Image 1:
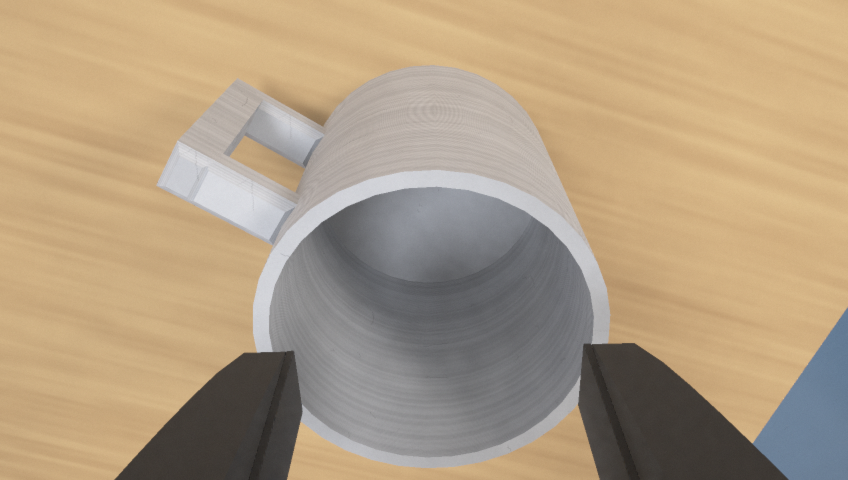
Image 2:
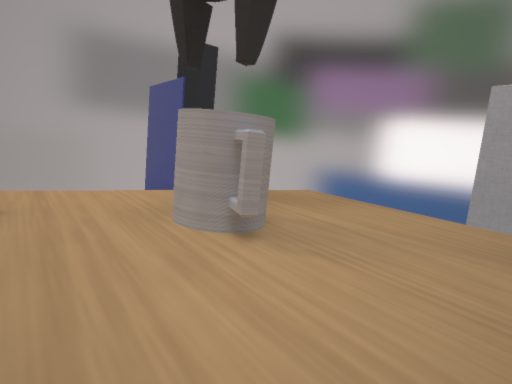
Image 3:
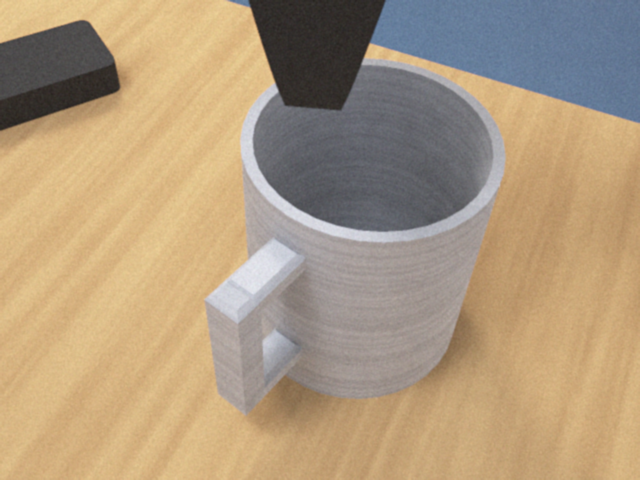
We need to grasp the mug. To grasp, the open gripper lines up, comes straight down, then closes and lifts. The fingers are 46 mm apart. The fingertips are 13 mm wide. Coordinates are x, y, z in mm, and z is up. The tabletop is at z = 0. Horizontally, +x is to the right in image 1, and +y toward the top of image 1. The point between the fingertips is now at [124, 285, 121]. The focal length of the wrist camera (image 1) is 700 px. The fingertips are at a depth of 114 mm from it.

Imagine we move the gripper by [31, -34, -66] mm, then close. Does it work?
Yes.
